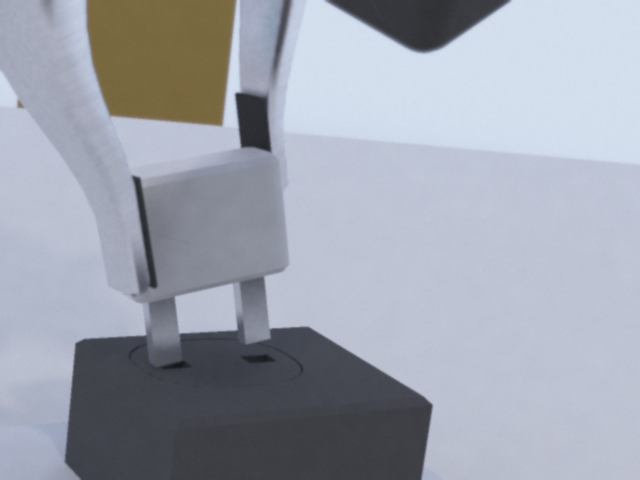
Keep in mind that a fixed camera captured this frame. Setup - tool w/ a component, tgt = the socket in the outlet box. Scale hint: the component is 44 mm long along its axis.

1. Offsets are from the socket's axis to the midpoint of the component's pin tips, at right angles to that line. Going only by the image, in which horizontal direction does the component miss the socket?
Leftward

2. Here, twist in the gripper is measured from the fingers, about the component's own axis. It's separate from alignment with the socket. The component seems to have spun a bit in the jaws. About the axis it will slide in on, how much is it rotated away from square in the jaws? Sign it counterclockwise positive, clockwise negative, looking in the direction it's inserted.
-25°

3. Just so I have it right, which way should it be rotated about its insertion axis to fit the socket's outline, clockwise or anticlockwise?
Anticlockwise

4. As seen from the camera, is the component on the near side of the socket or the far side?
near

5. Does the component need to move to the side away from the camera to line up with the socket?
Yes

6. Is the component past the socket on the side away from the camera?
No

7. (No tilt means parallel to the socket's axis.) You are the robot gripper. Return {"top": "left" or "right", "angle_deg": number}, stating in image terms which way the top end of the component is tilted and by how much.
{"top": "left", "angle_deg": 12}

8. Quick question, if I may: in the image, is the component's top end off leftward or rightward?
It is off 12° leftward.
